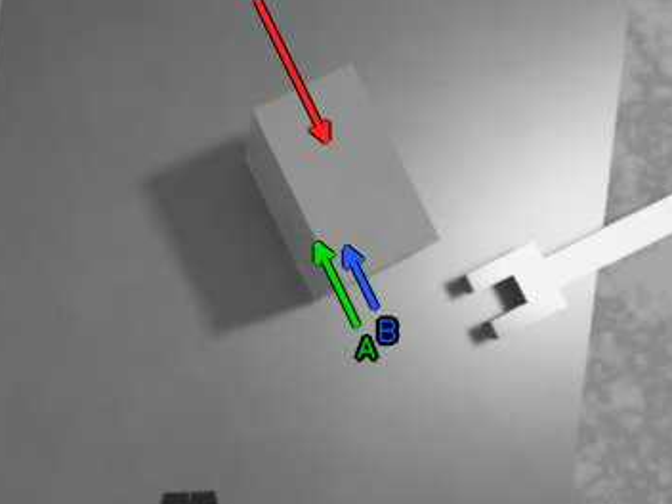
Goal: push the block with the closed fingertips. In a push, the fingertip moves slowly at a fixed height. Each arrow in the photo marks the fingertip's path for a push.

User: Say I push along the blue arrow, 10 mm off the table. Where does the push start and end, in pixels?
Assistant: From [375, 307] to [346, 249]

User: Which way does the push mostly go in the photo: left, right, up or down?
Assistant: up

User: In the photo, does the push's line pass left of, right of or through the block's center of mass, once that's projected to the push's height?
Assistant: Through it

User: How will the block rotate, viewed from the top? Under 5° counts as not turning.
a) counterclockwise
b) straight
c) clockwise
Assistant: b
